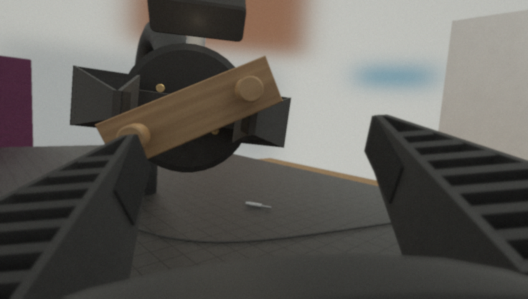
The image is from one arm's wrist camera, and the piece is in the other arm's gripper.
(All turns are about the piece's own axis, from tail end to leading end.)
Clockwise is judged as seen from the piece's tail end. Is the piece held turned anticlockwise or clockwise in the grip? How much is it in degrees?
30° clockwise
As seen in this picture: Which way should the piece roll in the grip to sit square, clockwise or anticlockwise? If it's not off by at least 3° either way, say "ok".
Clockwise
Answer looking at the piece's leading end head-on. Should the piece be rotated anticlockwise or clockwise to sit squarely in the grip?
Clockwise
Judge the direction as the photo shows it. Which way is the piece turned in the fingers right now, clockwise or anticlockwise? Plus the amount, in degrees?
30° anticlockwise
